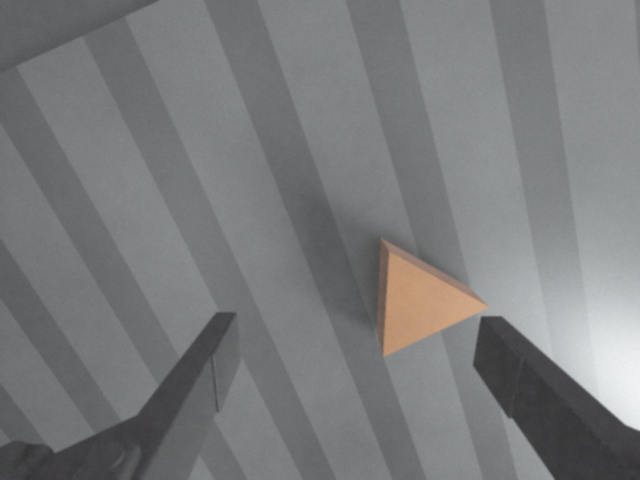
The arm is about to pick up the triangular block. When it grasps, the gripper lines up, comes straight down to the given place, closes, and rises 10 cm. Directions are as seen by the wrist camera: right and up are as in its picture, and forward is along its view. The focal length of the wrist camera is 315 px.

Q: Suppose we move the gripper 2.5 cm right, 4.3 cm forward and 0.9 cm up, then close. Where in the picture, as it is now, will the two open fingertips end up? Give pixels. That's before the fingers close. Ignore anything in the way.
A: [319, 287] and [484, 289]

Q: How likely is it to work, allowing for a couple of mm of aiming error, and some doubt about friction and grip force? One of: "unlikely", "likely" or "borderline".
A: likely
